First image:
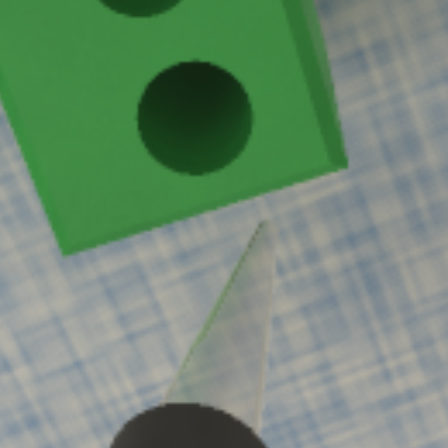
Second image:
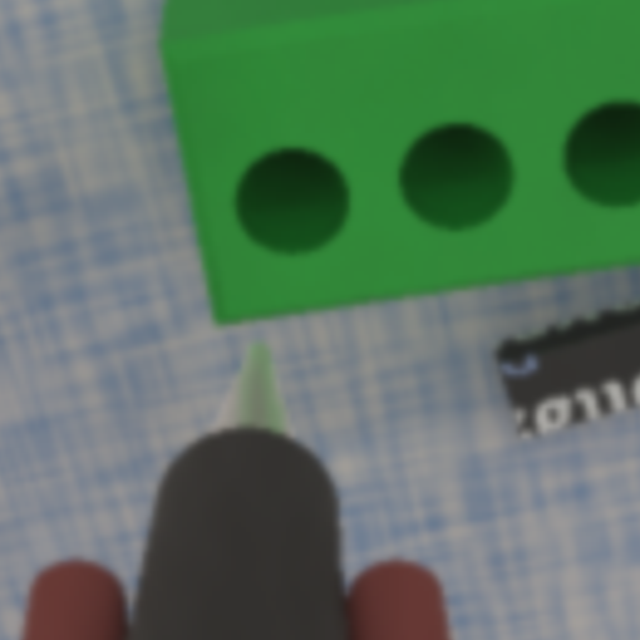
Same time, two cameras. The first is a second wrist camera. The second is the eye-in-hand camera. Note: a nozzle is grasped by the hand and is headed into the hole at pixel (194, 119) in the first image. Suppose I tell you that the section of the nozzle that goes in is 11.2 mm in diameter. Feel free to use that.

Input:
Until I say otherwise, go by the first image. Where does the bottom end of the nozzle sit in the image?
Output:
(268, 229)
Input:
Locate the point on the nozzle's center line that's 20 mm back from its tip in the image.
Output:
(240, 319)
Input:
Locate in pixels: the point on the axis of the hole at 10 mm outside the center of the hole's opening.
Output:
(195, 150)
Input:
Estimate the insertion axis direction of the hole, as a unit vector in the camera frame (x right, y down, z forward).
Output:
[-0.02, -0.60, 0.80]
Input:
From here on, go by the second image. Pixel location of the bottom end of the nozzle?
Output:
(259, 351)
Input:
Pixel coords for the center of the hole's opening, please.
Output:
(292, 201)
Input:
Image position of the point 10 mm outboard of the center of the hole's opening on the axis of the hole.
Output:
(294, 234)
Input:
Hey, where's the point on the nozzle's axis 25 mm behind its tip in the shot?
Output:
(253, 424)
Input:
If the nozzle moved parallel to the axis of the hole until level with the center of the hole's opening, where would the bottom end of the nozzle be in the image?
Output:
(257, 258)
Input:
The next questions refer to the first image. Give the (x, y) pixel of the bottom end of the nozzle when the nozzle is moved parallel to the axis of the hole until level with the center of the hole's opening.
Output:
(260, 144)
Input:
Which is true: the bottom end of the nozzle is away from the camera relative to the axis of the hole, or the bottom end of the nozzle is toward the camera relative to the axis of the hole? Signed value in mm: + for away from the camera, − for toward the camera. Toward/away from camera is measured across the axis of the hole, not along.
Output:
3.5
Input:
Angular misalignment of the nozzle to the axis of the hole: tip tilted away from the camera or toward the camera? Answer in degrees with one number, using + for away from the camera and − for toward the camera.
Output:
-3
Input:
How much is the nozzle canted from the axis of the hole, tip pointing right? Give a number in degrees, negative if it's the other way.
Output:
10
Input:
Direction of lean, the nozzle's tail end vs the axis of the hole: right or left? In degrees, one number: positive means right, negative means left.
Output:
-10
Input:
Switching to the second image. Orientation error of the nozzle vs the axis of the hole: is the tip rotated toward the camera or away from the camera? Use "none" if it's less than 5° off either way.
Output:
Away
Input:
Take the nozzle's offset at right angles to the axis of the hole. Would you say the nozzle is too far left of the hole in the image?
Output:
Yes
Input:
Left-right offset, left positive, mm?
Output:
4.5 mm
